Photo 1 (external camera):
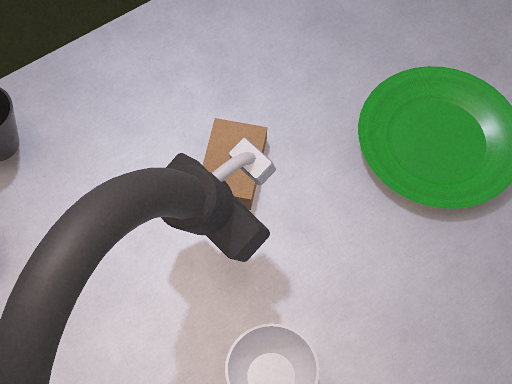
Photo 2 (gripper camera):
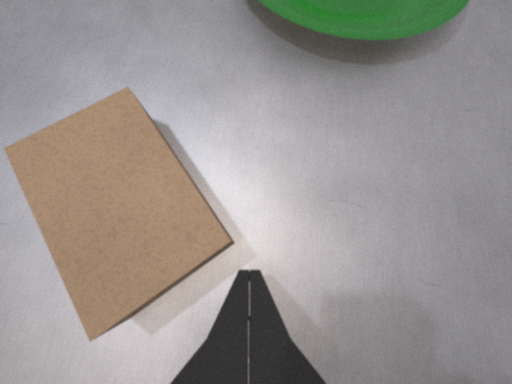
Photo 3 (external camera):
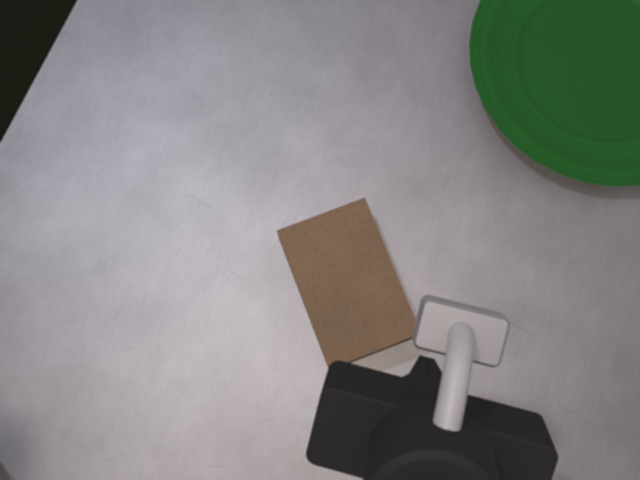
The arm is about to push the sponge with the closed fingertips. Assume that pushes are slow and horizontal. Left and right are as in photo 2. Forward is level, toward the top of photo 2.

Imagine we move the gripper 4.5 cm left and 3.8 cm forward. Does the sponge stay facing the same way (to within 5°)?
No

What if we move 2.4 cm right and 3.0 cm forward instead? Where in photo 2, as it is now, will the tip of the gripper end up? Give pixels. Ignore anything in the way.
[292, 223]

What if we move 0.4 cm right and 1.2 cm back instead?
[257, 306]

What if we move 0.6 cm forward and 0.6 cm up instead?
[249, 269]
